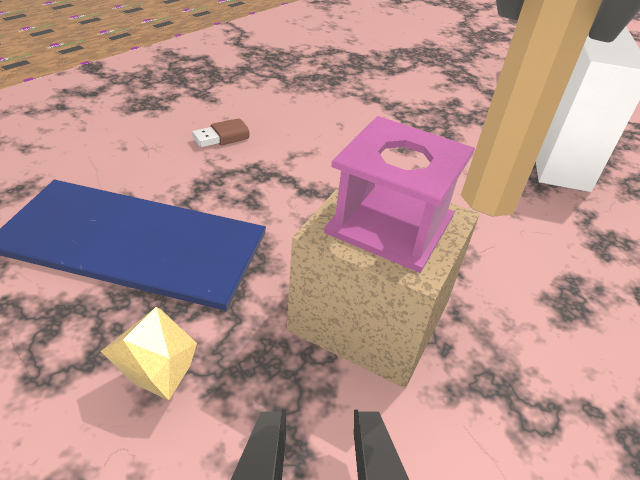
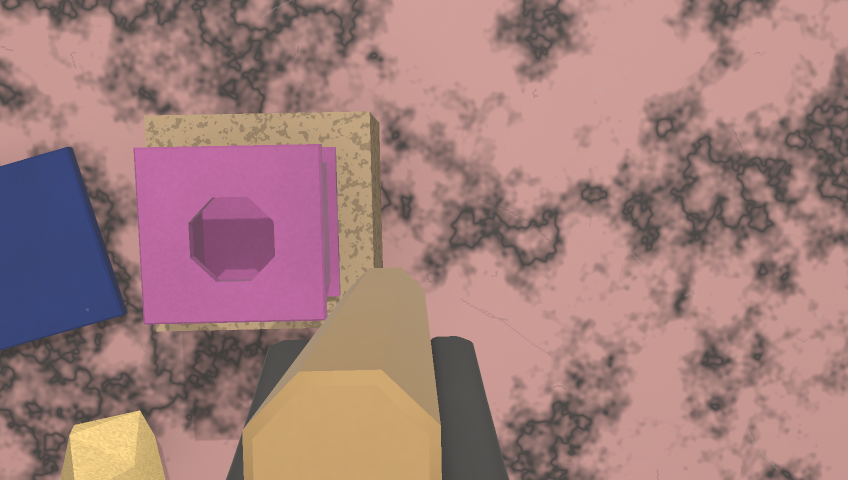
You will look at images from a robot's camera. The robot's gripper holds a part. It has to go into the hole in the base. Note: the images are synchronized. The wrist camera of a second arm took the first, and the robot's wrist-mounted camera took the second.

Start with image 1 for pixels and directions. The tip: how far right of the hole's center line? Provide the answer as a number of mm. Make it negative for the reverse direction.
27
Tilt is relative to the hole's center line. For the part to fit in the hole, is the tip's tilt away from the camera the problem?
No
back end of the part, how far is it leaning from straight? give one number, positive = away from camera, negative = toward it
+3°
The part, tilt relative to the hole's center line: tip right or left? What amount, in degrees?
0 deg
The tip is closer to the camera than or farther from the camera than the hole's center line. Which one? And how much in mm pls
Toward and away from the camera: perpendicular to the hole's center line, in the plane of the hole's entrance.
Closer, 18 mm
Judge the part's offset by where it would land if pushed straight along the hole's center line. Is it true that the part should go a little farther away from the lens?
Yes
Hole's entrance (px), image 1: (405, 154)
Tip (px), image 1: (488, 202)
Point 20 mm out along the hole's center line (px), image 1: (418, 96)
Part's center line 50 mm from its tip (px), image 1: (556, 18)
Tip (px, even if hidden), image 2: (386, 306)
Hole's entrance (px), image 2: (231, 239)
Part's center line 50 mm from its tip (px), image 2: (371, 360)
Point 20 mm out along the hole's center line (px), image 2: (203, 251)
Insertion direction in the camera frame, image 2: [-0.02, -0.10, 0.99]
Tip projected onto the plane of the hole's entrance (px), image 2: (386, 303)
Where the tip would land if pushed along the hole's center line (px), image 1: (485, 209)
